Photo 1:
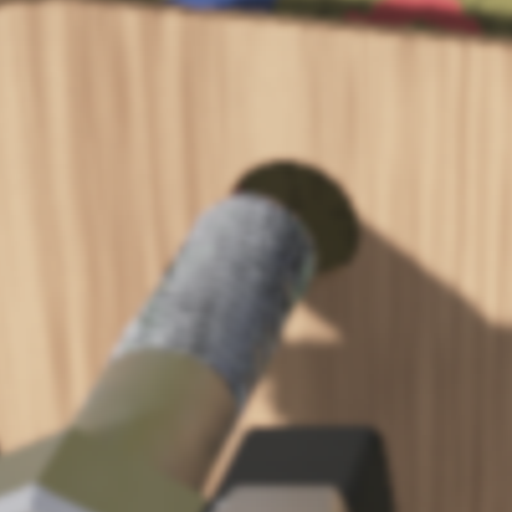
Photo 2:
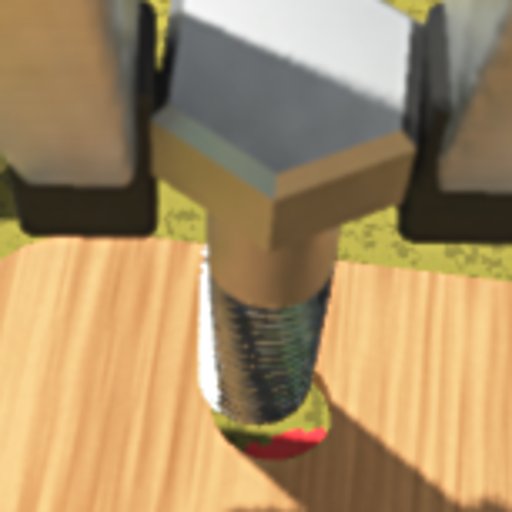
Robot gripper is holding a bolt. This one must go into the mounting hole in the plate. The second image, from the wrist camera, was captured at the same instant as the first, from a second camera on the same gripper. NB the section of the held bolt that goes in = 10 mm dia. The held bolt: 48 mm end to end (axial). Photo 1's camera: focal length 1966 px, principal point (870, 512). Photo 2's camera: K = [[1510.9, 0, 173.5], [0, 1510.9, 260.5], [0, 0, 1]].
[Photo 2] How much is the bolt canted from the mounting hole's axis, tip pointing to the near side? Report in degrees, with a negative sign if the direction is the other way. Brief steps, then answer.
Tip at (256, 375)
30 mm back along its center line: (274, 210)
If it were straight, that would be at (283, 170)
The difference has a component of 38.2 px to the near side
At about 11.43 px/mm, that's 38.2 / 11.43 = 3.3 mm
Its back end leans asin(3.3 / 30) = 6° that way, so its tip points to the far side
Final answer: -6
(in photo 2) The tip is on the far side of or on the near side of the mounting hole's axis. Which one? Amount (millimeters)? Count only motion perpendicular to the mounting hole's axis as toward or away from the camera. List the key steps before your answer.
Photo 2: tip at (256, 375), mounting hole at (271, 404)
Photo 1: tip at (255, 248), mounting hole at (293, 223)
Let g be the gap along the axis, d the offset away from photo 2's camera, and s the offset to the right in photo 2
s ≈ -1.6 mm
In photo 2 it looks 2.3 mm out along the axis: 0.47 g + 0.88 d + 0.01 s = 2.3
In photo 1 it looks 3.3 mm out along the axis: 0.42 g - 0.77 d - 0.47 s = 3.3
Solving: g = 5.5 mm, d = -0.3 mm
Final answer: 0.3 mm to the near side
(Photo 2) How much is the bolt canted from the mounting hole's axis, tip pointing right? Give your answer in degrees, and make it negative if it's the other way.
0
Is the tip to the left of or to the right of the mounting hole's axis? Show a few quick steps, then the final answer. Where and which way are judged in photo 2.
Tip at (256, 375), mounting hole at (271, 404)
Gap along the axis ≈ 5.5 mm
Pushed straight in, it lands at (253, 405)
Its miss has a component of 18.2 px left
Scale that way ≈ 11.04 px/mm
Offset = 18.2 / 11.04 = 1.6 mm
Final answer: Left
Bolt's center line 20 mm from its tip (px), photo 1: (183, 376)
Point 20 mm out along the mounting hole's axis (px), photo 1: (227, 317)
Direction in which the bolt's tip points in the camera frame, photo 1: [0.00, -0.57, 0.82]
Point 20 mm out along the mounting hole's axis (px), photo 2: (289, 287)
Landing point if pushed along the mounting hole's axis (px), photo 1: (272, 224)
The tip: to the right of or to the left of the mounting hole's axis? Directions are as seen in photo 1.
Left
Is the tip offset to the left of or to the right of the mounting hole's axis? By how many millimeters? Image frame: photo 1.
1.7 mm left
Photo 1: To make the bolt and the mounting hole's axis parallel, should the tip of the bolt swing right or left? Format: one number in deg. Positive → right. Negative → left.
-1
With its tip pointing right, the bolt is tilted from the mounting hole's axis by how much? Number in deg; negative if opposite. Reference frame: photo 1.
1
